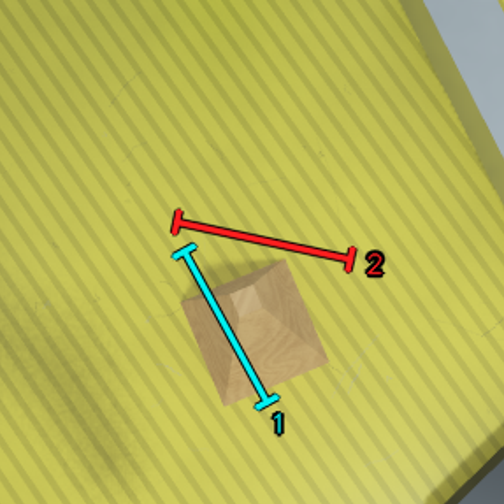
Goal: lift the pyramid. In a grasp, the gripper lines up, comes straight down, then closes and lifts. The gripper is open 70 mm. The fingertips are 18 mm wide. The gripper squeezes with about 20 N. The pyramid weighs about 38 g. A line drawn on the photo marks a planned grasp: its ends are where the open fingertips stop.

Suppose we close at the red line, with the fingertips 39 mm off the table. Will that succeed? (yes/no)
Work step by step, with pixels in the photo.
Open fingertips: (176, 222) and (350, 259)
Way in: clear.
Between the pads: nothing. They close 5 mm to the side of it.
Answer: no
